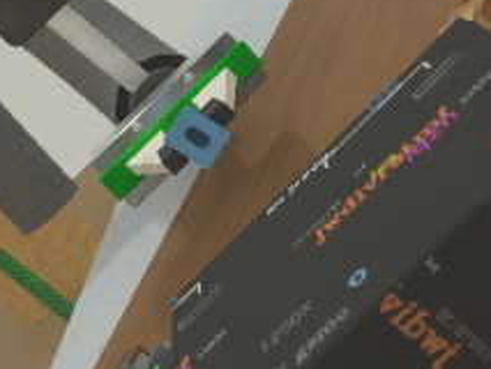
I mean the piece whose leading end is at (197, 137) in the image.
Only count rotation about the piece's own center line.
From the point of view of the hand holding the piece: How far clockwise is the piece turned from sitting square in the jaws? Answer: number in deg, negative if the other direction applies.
12
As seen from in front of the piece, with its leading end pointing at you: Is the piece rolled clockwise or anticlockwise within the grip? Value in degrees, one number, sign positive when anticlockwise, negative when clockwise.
12
